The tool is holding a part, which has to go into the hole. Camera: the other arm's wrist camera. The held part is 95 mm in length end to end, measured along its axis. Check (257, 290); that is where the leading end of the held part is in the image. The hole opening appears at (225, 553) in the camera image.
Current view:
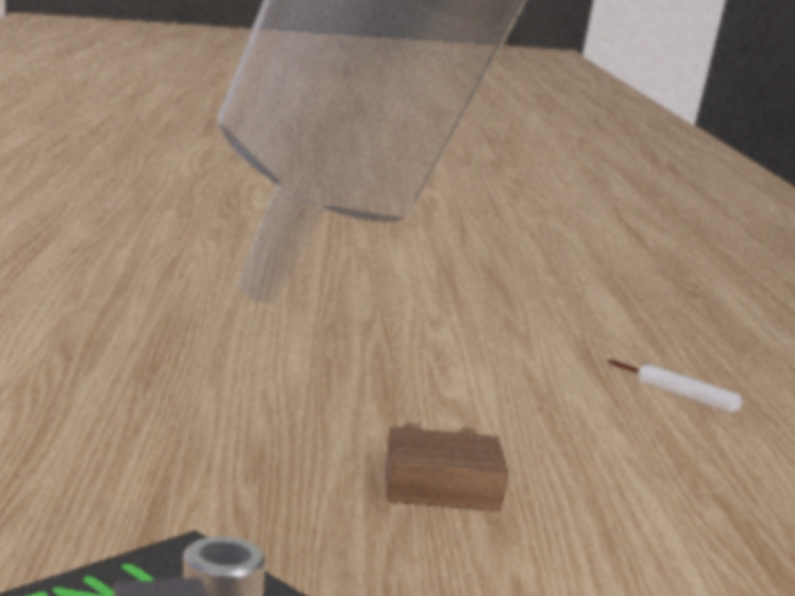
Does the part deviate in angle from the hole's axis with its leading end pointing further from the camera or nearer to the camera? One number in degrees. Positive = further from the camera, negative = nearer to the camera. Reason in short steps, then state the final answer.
If it were straight, the part would be seen about 75° from end-on
It's seen about 64° from end-on
Its back end leans 75 - 64 = 11° nearer to the camera, so its leading end points further from the camera
Answer: 11

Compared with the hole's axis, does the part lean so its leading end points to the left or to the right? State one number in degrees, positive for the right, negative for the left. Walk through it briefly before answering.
Leading end at (257, 290)
20 mm back along its center line: (349, 93)
If it were straight, that would be at (274, 63)
The difference has a component of 75.2 px to the right
At about 11.45 px/mm, that's 75.2 / 11.45 = 6.6 mm
Its back end leans asin(6.6 / 20) = 19° that way, so its leading end points to the left
Answer: -19
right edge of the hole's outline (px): (251, 555)
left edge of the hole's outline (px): (198, 551)
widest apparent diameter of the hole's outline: 53 px
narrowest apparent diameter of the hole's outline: 24 px
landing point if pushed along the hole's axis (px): (237, 550)
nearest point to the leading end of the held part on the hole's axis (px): (243, 292)
